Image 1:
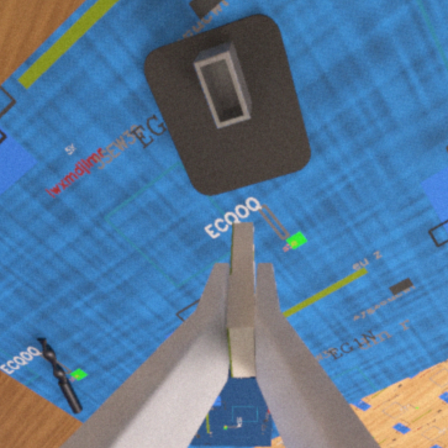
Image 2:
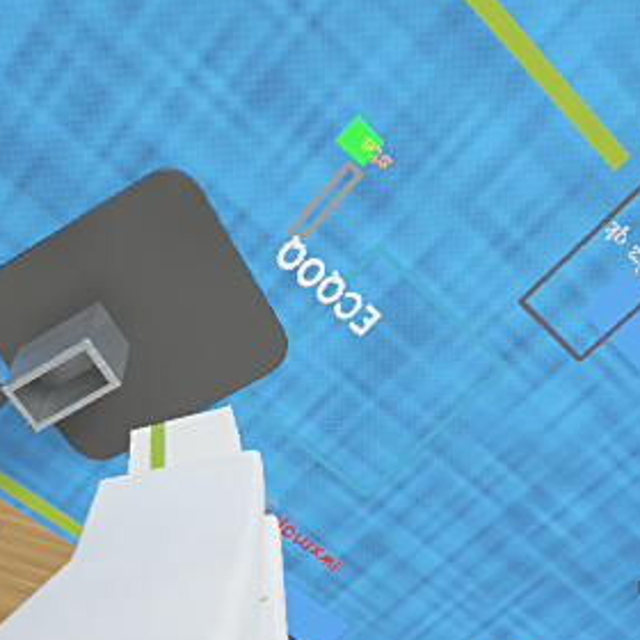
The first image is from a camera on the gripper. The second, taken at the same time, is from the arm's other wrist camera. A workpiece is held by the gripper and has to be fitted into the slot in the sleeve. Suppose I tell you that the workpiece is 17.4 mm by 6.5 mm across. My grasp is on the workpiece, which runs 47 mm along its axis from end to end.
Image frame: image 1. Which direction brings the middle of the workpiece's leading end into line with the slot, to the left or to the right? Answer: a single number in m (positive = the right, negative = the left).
-0.0150
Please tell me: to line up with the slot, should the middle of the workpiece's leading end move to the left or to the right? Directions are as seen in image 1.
left
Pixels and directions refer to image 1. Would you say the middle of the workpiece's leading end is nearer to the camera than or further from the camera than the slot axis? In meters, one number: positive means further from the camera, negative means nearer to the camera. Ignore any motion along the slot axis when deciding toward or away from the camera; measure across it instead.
0.0317
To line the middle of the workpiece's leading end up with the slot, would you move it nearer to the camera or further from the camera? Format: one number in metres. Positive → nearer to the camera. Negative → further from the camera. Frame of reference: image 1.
0.0317
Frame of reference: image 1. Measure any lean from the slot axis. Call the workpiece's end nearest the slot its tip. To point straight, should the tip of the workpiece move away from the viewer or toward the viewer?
away
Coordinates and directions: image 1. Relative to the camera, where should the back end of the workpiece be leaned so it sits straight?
Toward the camera
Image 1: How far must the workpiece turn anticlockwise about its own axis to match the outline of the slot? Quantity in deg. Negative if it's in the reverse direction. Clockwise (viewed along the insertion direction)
16.6
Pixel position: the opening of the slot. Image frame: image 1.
(222, 92)
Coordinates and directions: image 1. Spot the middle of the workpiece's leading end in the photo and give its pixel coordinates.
(243, 245)
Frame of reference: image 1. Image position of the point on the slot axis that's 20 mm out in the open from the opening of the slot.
(218, 106)
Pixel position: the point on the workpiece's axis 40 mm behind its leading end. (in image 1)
(242, 333)
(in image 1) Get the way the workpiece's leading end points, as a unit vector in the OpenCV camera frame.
[-0.05, -0.62, 0.78]
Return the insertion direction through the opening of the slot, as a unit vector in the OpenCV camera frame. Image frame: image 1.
[-0.02, -0.58, 0.81]
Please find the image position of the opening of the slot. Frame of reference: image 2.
(60, 387)
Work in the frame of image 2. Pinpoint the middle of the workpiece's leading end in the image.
(186, 434)
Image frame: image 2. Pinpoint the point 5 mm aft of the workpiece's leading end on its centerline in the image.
(186, 447)
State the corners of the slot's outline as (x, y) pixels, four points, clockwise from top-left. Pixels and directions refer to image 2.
(11, 391), (85, 349), (110, 383), (37, 424)
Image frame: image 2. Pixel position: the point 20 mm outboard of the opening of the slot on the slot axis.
(47, 426)
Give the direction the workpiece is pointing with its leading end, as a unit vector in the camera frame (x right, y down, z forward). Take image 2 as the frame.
[-0.09, -0.48, 0.87]
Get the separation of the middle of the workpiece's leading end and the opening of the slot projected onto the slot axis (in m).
0.0555 m
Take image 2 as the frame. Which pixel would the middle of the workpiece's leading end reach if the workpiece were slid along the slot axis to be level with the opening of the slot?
(190, 320)
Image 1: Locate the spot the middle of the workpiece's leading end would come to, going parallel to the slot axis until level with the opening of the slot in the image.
(248, 177)
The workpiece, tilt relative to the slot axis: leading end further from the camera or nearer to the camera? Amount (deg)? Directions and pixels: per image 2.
further, 2.6°
